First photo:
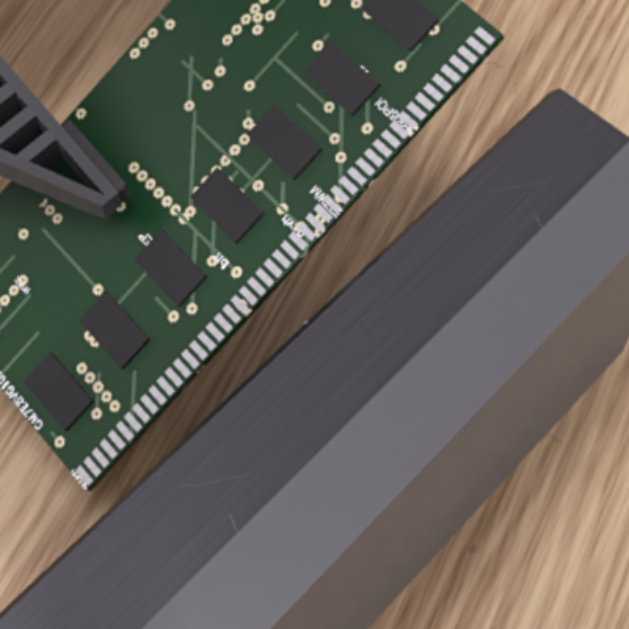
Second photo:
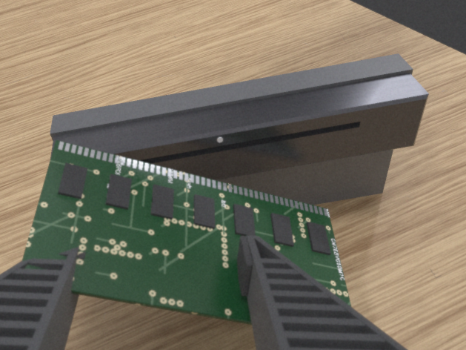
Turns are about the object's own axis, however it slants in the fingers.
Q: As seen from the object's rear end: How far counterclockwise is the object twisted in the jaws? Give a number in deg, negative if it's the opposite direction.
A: -16
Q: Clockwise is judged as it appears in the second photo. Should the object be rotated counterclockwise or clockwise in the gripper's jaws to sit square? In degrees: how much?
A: 16° counterclockwise
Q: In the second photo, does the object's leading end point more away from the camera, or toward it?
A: Away
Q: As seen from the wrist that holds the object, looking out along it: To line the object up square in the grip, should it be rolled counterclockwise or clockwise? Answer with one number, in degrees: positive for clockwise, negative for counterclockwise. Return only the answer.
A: -16
